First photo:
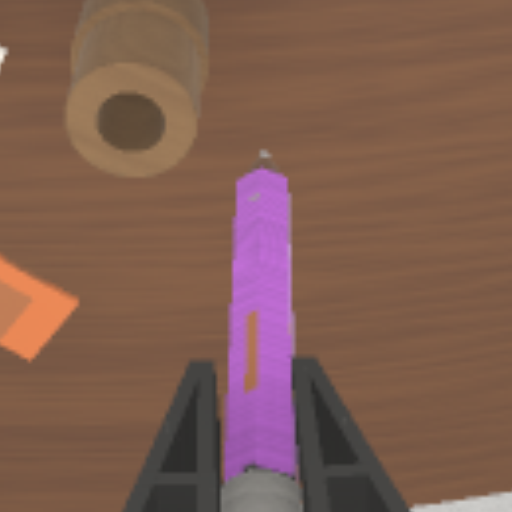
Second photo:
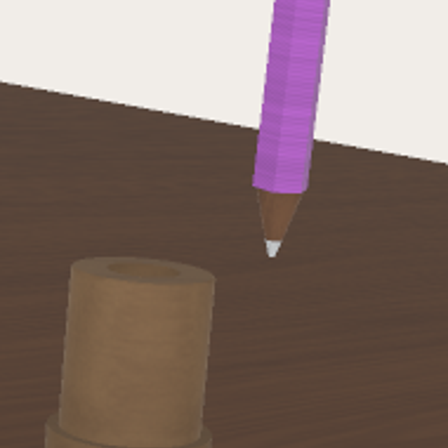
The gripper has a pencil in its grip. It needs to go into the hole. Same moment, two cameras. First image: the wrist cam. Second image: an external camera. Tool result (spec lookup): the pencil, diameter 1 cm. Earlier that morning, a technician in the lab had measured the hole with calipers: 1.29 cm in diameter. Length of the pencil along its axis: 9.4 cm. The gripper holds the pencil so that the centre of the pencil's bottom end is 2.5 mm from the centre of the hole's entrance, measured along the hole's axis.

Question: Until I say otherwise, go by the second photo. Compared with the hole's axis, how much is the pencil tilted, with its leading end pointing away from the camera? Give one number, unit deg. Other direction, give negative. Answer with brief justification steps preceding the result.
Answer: If it were straight, the pencil would be seen about 81° from end-on
It's seen about 75° from end-on
Its tail end leans 81 - 75 = 6° nearer to the camera, so its leading end points further from the camera
Answer: 6
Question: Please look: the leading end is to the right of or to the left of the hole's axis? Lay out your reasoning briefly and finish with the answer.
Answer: Leading end at [271, 256], hole at [143, 270]
Gap along the axis ≈ 2.5 mm
Pushed straight in, it lands at [270, 270]
Its miss has a component of 126.0 px to the right
Scale that way ≈ 5.75 px/mm
Offset = 126.0 / 5.75 = 21.9 mm
Answer: right
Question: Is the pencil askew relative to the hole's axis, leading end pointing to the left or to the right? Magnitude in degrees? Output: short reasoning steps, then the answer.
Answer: Leading end at [271, 256]
30 mm back along its center line: [291, 89]
If it were straight, that would be at [288, 87]
The difference has a component of 2.7 px to the right
At about 5.77 px/mm, that's 2.7 / 5.77 = 0.5 mm
Its tail end leans asin(0.5 / 30) = 1° that way, so its leading end points to the left
Answer: left, 1 degree
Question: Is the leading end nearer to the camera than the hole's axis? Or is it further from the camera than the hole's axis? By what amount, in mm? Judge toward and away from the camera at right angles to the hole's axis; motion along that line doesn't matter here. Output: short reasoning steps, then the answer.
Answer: The second photo: leading end at [271, 256], hole at [143, 270]
The first photo: leading end at [263, 153], hole at [130, 122]
Let g be the gap along the axis, d the offset away from the second photo's camera, and s the offset to the right in the second photo
s ≈ 21.9 mm
In the second photo it looks 4.4 mm out along the axis: 0.98 g + 0.18 d - 0.01 s = 4.4
In the first photo it looks 2.2 mm out along the axis: 0.45 g - 0.76 d + 0.46 s = 2.2
Solving: g = 2.5 mm, d = 11.9 mm
Answer: further, 11.9 mm
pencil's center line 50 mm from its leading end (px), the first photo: [262, 323]
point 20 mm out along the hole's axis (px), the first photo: [123, 173]
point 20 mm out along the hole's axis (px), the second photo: [153, 154]
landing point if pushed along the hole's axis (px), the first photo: [263, 147]
